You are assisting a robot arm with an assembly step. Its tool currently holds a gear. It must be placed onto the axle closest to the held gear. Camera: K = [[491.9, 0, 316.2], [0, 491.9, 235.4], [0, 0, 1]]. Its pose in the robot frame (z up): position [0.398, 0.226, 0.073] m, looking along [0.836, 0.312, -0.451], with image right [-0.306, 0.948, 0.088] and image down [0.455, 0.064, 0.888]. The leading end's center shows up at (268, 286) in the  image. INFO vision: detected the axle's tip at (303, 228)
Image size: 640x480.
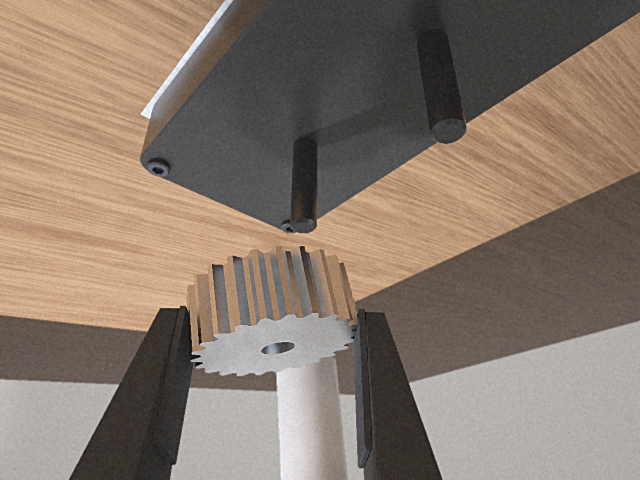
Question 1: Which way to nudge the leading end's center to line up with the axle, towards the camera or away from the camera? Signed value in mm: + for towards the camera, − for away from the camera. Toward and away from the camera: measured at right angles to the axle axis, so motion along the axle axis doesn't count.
0.9

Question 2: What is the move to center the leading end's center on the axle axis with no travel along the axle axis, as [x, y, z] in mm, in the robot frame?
[-2.6, 6.9, 0.7]
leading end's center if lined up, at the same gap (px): (301, 286)
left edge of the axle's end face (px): (292, 227)
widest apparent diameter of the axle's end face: 21 px
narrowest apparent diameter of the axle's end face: 11 px

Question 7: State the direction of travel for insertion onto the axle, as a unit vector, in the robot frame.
[0.05, 0.12, -0.99]

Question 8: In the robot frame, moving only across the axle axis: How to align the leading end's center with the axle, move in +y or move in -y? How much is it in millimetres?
+y, 6.9 mm

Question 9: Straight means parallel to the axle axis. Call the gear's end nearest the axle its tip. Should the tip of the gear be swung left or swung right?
It should be swung right.

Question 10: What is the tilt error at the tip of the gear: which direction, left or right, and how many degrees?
Left, 11°
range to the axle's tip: 11.7 cm
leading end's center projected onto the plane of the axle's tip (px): (272, 228)
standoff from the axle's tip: 15.3 mm

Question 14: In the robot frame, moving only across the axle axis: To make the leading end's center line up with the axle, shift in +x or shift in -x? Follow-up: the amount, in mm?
-x, 2.6 mm
